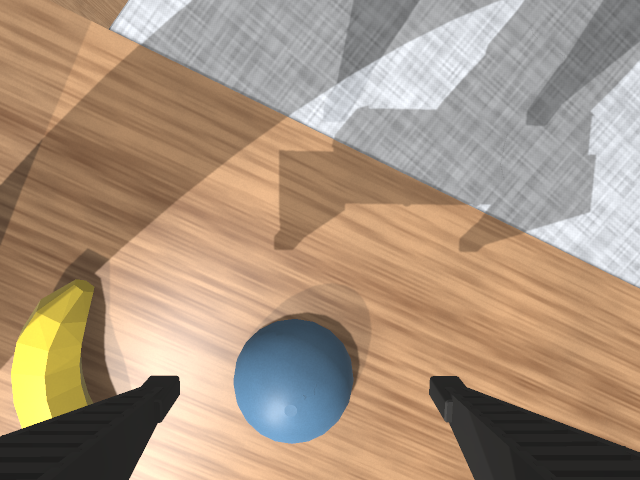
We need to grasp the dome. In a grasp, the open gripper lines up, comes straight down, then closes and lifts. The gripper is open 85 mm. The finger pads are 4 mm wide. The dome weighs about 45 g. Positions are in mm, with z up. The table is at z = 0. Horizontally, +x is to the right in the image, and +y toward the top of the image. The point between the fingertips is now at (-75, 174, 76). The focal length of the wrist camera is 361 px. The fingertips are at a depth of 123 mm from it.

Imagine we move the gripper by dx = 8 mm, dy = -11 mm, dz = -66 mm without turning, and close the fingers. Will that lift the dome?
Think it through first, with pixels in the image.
Open fingertips: (242, 338) and (403, 339)
Their height above the table: 10 mm
Way in: clear.
The fingers overlap it by 13 mm from their tips.
They only catch its edge, so the first finger pushes it aside.
Answer: No.
